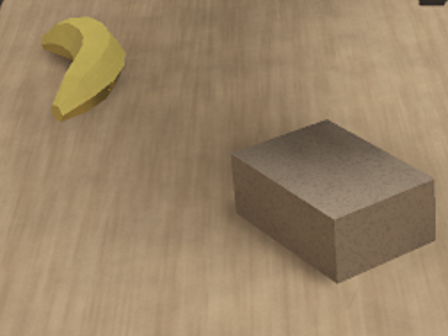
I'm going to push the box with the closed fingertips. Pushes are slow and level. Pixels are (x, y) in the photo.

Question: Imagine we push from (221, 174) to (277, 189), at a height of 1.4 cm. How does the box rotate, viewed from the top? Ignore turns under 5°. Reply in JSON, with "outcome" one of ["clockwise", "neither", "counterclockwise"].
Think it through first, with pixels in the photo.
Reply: In the photo, it goes mostly right.
The center of mass is at (332, 196). Projected to the push's height, it's at (332, 204).
The push's line passes through the center of mass.
Pushing right, through the center of mass, slides it with almost no turn.
Answer: {"outcome": "neither"}
